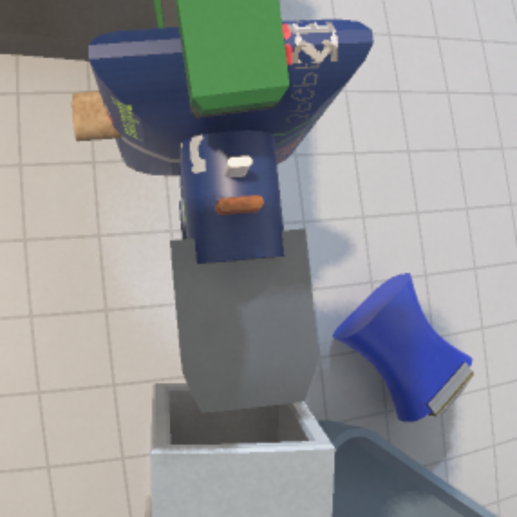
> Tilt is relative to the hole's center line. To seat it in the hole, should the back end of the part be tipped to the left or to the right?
right

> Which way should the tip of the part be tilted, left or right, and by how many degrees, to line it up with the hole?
Left, 6 degrees

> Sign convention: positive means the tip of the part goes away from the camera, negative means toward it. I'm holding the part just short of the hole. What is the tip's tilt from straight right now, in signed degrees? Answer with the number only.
-9

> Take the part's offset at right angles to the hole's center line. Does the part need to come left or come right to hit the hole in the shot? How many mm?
Left, 1.8 mm

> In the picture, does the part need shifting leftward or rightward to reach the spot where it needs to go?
It needs shifting leftward.

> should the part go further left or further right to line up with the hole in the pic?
further left
